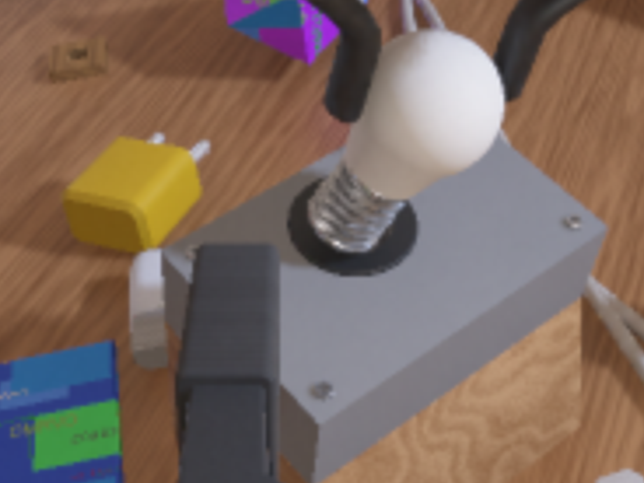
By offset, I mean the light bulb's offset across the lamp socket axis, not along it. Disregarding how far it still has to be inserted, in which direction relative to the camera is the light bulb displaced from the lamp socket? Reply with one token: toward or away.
toward
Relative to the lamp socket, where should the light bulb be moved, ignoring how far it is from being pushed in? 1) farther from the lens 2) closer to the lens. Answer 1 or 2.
1
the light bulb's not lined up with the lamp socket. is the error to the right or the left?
to the left
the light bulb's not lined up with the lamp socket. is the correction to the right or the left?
to the right
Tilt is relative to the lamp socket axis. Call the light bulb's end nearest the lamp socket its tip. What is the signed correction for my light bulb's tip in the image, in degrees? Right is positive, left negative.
25°
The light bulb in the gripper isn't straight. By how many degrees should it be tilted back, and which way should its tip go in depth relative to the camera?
14°, tip away from the camera
